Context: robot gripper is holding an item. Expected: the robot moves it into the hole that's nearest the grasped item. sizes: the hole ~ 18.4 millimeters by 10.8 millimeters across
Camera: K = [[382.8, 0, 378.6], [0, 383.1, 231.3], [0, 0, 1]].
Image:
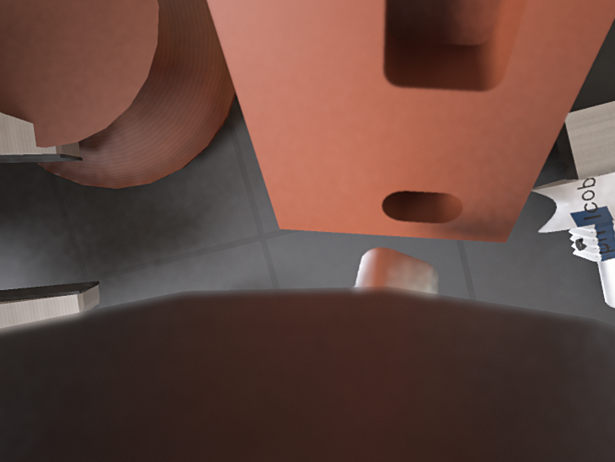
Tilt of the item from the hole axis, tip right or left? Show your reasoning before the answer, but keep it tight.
Tip at (400, 267)
10 mm back along its center line: (394, 306)
If it were straight, that would be at (398, 308)
The difference has a component of 4.1 px left
At about 4.88 px/mm, that's 4.1 / 4.88 = 0.8 mm
Its back end leans asin(0.8 / 10) = 5° that way, so its tip points right
So: right

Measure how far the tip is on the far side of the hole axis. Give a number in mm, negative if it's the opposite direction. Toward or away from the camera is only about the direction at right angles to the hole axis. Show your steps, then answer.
Tip at (400, 267), hole at (421, 207)
Gap along the axis ≈ 12.2 mm
Pushed straight in, it lands at (402, 224)
Its miss has a component of 16.5 px away from the camera
Scale that way ≈ 2.72 px/mm
Offset = 16.5 / 2.72 = 6.1 mm
So: 6.1

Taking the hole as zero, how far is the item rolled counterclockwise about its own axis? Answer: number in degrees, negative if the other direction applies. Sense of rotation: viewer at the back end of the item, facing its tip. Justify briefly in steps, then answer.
Across its tip, its midline runs from (365, 254) to (433, 280)
Matched to the hole, that would run from (363, 262) to (437, 272)
So it's rolled about 20° clockwise
So: -20

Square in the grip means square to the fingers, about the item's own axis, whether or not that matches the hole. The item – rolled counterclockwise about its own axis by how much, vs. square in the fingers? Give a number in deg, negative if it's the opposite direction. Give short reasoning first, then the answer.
Across its tip, its midline runs from (365, 254) to (433, 280)
Square in the fingers, that would run from (363, 262) to (438, 272)
So it's rolled about 21° clockwise
So: -21

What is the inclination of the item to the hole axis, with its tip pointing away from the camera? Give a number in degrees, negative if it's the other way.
6

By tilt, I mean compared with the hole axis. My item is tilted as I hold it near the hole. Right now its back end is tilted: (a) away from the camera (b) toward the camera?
b

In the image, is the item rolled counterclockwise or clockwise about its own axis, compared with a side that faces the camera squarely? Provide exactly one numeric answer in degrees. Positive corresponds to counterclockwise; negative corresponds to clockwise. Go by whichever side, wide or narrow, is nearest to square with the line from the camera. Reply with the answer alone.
-19
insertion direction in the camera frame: [0.07, -0.80, 0.60]
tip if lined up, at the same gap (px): (422, 252)
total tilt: 8°
